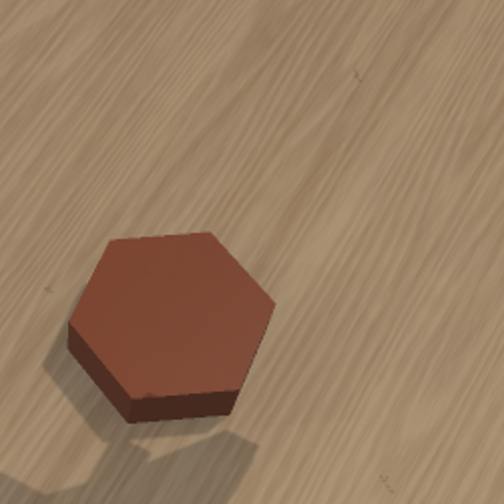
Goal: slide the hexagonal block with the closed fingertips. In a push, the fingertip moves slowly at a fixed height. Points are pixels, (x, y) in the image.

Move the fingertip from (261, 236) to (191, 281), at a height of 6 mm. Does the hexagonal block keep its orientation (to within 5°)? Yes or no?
No
